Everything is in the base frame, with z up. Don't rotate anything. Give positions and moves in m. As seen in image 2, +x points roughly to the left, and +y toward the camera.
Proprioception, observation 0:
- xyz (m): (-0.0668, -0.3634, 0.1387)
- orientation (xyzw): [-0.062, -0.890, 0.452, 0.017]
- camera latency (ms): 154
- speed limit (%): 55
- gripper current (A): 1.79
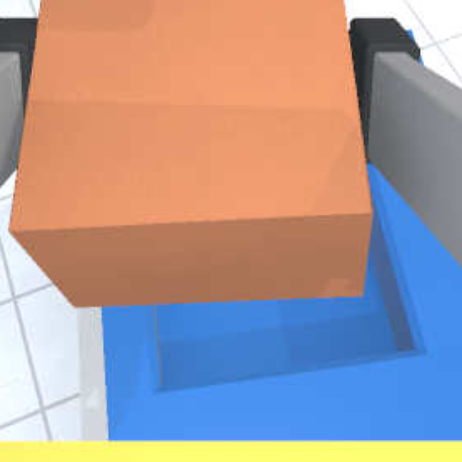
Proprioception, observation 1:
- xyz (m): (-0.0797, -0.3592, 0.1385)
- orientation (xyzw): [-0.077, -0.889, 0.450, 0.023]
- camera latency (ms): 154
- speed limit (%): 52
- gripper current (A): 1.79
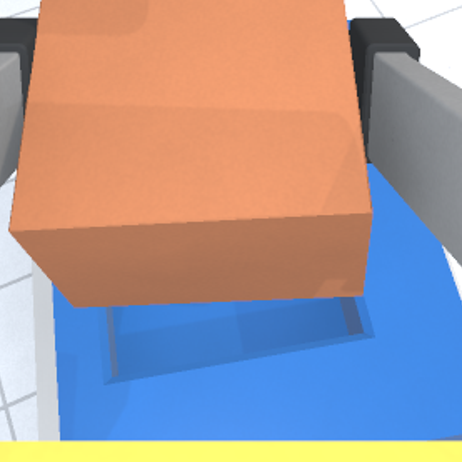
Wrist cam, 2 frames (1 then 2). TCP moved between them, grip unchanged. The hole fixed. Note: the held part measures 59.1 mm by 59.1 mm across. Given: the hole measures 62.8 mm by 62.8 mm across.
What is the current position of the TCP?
(-0.0797, -0.3592, 0.1385)
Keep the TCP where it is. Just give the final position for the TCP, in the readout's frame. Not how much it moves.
(-0.0797, -0.3592, 0.1385)
